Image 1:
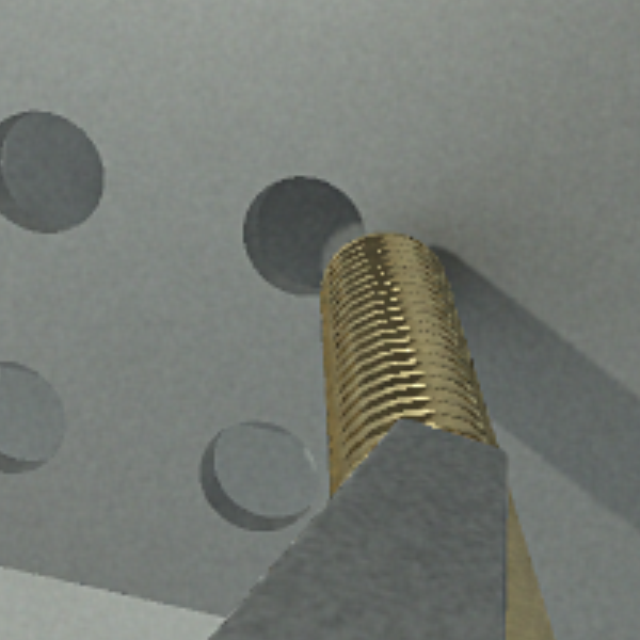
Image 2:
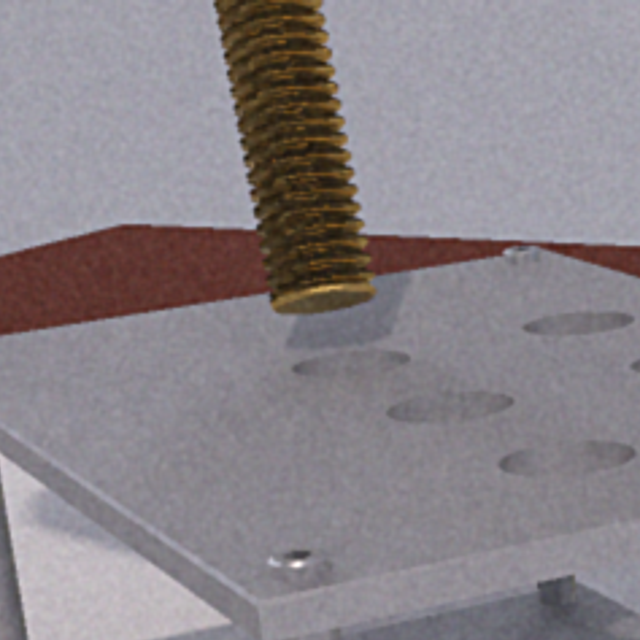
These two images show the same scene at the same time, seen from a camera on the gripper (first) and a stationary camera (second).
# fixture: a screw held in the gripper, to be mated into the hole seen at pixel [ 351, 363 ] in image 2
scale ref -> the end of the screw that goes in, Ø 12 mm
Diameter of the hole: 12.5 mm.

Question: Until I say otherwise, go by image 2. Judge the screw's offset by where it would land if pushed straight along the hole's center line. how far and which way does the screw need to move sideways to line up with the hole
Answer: 2 mm right

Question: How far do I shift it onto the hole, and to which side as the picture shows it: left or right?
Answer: 2 mm to the right

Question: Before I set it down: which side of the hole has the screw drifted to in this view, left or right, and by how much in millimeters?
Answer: Left, 2 millimeters

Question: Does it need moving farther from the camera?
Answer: No.

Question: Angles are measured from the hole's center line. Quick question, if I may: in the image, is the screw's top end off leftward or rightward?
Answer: It is off 3° leftward.

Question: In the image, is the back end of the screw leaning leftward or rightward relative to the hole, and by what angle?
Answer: Leftward, 3°

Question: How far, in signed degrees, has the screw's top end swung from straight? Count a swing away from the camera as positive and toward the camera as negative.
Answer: +21°
